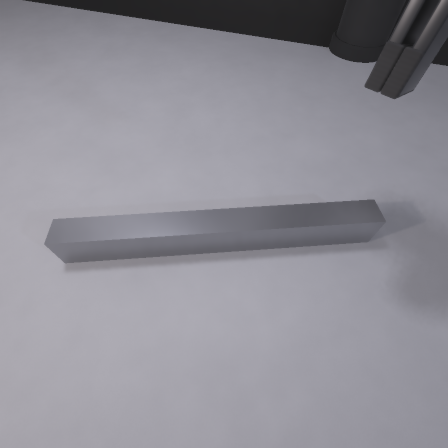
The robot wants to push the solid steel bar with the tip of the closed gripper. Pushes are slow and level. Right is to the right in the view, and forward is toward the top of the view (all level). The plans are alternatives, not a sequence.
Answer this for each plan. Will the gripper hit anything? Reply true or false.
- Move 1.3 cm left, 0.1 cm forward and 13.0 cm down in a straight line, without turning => true
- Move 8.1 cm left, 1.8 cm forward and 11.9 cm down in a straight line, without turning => true
